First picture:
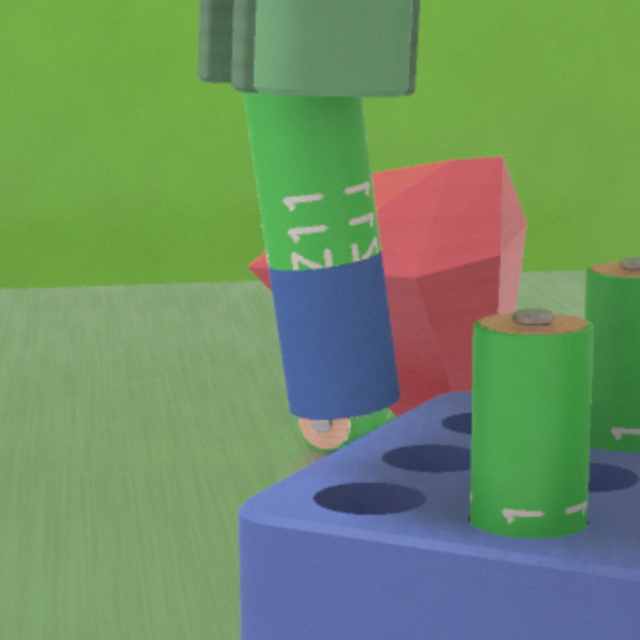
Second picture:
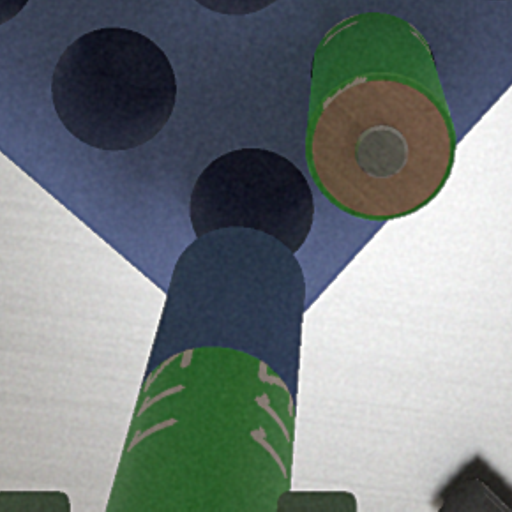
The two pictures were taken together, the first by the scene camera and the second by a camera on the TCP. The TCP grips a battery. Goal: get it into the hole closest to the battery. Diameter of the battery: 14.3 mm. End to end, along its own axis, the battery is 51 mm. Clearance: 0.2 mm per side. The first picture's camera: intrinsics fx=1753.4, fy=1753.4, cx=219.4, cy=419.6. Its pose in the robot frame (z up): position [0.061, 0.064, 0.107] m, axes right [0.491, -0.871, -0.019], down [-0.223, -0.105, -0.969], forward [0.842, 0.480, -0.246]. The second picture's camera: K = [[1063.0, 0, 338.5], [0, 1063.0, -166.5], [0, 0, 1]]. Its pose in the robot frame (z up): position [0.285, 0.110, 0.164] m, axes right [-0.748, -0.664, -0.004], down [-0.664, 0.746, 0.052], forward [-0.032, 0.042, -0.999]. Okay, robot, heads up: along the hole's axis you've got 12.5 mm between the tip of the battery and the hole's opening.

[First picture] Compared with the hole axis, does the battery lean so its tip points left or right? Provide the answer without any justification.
right
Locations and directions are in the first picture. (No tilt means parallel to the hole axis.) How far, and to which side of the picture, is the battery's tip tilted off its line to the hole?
8° to the right
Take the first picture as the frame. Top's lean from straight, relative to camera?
2° toward the camera.
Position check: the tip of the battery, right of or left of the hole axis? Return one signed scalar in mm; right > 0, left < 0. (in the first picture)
-3
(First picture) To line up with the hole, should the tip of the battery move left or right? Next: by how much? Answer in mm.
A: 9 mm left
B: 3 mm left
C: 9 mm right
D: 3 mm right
D
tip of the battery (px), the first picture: x=345, y=405
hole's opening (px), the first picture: x=369, y=498
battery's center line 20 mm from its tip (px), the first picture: x=324, y=252
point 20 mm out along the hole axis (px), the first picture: x=370, y=347
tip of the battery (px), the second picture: x=238, y=286
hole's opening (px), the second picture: x=251, y=209
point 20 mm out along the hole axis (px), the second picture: x=234, y=290
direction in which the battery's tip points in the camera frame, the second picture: [0.01, -0.19, 0.98]
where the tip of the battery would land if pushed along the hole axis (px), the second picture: x=249, y=235
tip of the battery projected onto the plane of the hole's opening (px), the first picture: x=345, y=499
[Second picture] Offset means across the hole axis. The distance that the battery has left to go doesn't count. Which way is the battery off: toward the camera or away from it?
Away from the camera, 3 mm.
